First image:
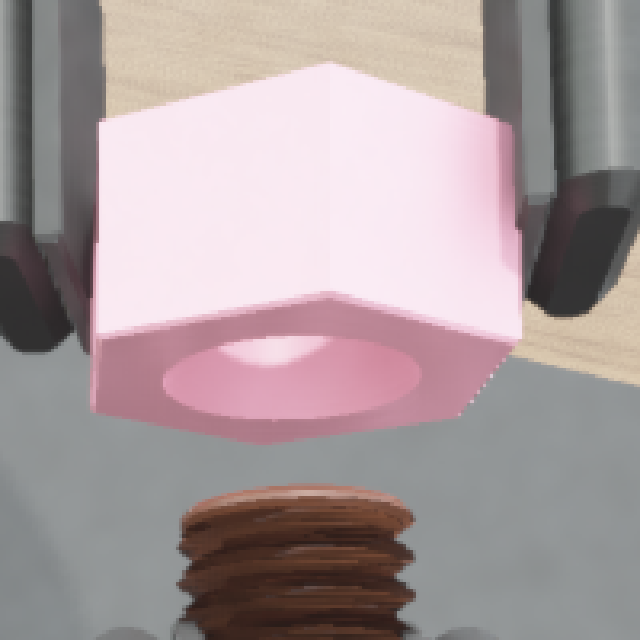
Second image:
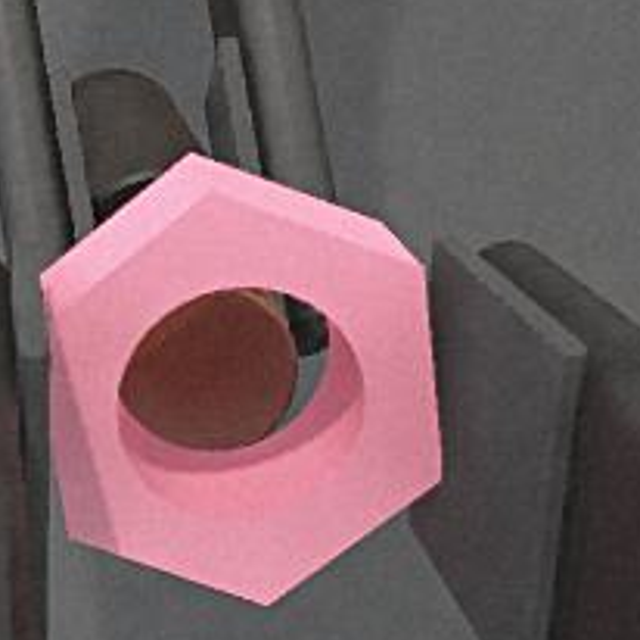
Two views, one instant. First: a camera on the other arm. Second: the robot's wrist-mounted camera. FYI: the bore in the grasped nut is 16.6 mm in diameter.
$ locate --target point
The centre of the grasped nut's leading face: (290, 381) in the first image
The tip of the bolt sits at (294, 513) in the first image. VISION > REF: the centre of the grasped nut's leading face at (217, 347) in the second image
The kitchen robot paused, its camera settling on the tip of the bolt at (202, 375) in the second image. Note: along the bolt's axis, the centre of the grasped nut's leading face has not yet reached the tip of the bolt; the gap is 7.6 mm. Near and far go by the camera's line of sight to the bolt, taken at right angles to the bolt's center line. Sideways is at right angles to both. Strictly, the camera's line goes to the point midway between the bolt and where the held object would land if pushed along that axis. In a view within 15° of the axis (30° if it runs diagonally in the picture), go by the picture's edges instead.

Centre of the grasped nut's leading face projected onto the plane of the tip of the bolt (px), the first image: (292, 496)
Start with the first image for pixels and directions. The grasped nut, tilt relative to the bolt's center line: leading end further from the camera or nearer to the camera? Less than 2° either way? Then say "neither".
neither
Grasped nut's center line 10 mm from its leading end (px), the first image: (291, 231)
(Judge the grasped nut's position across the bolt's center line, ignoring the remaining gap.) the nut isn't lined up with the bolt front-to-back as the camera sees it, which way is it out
forward, toward the camera
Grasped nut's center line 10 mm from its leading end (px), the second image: (233, 390)
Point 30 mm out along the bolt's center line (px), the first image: (288, 84)
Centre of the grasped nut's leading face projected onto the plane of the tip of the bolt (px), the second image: (205, 319)
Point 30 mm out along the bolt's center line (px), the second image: (259, 523)
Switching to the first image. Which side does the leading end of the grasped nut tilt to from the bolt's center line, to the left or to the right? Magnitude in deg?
1° left
